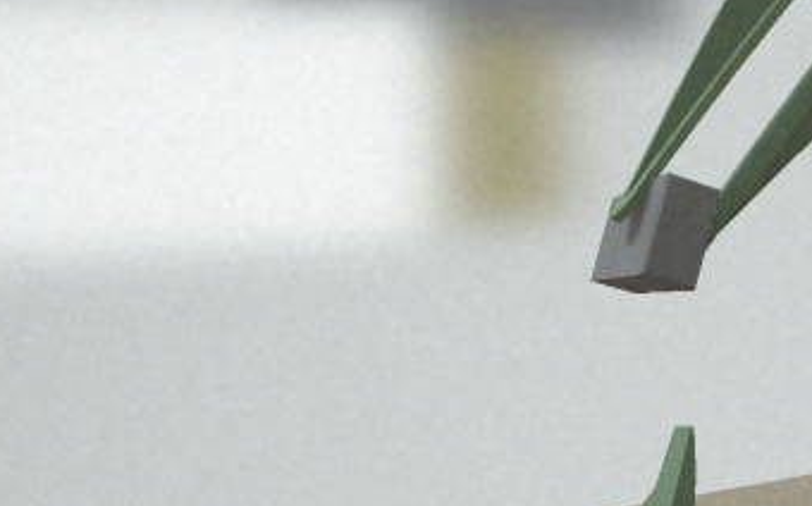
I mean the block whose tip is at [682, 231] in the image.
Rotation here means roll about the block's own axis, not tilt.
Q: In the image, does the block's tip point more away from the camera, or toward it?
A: toward

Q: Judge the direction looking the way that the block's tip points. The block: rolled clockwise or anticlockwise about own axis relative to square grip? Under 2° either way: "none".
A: clockwise

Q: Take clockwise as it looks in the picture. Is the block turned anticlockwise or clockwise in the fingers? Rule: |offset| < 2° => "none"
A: anticlockwise
